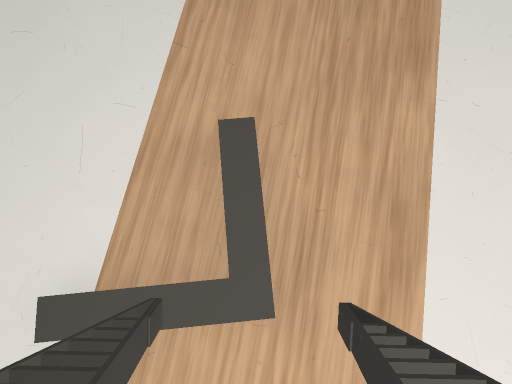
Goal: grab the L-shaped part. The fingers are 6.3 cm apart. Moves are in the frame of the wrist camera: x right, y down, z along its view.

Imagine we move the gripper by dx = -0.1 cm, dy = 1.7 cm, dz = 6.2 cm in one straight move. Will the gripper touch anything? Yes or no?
No

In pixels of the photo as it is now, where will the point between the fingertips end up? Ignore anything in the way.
(250, 300)
